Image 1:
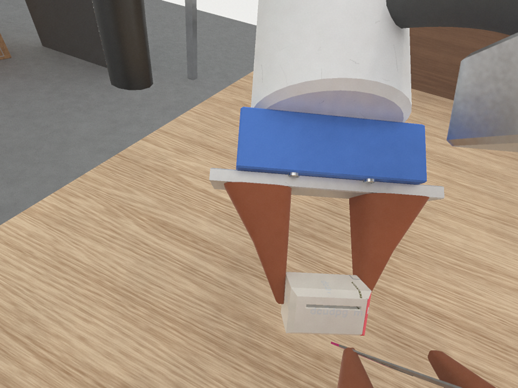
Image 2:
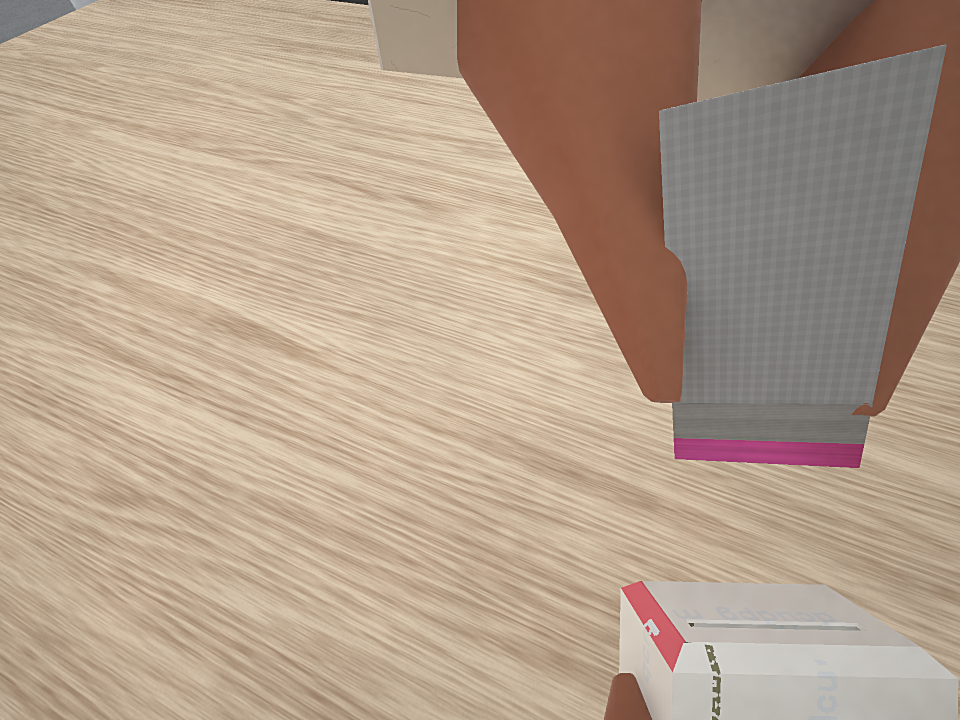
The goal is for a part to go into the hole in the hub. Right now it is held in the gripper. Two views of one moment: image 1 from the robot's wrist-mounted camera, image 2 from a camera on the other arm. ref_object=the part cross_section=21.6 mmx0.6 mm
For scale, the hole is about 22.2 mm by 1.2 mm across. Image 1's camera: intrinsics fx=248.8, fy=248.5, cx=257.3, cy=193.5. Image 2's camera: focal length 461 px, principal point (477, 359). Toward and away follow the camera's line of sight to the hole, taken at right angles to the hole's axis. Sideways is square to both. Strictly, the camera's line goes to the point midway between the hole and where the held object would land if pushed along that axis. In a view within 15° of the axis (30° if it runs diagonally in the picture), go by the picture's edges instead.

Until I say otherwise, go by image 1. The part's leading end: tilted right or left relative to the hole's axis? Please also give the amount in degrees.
Left, 28°
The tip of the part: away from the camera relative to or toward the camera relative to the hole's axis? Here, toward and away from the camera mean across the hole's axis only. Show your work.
Image 1: leading end at (359, 354), hole at (333, 307)
Image 2: leading end at (760, 461), hole at (774, 624)
Let g be the gap along the axis, d the offset away from image 1's camera, and s the offset to the right in image 1
s ≈ -0.8 mm
In image 1 it looks 14.8 mm out along the axis: 0.62 g + 0.79 d = 14.8
In image 2 it looks 19.6 mm out along the axis: 0.9 g + 0.16 d - 0.4 s = 19.6
Solving: g = 21.0 mm, d = 2.2 mm
Final answer: Away
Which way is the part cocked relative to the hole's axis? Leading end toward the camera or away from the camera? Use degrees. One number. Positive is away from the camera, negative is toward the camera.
16
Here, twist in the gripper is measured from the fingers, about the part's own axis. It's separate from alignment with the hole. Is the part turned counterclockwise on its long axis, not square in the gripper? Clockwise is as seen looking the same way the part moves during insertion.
No
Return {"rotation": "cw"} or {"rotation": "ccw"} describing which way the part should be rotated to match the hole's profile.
{"rotation": "ccw"}
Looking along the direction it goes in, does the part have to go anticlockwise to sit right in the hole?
Yes
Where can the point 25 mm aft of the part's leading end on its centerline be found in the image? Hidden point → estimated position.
(435, 381)
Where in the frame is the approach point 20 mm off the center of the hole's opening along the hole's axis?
(356, 345)
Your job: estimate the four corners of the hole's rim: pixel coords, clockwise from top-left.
(306, 304), (360, 307), (360, 309), (306, 307)
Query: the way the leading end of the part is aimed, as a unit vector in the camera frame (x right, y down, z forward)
[-0.34, 0.32, 0.89]
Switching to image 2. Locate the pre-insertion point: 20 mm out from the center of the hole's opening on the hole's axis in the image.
(777, 472)
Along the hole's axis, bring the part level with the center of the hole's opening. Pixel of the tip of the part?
(757, 614)
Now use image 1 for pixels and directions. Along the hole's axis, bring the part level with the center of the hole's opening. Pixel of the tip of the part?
(334, 313)
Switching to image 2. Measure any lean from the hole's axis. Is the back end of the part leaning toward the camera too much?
Yes
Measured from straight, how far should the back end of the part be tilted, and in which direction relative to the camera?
32°, away from the camera
